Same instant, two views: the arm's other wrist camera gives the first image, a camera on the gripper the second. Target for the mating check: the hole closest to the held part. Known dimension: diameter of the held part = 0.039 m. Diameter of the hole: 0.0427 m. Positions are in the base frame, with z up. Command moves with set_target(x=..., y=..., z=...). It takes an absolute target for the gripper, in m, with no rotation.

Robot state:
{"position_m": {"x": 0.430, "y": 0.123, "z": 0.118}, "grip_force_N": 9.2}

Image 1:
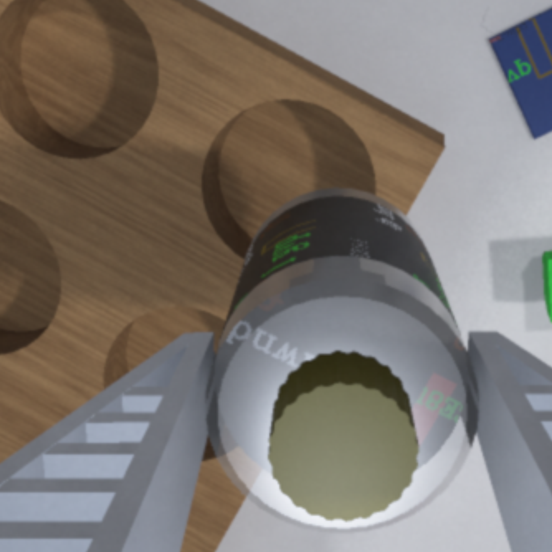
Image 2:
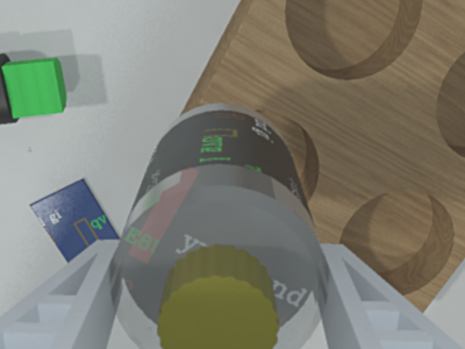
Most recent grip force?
9.2 N
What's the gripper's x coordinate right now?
0.430 m
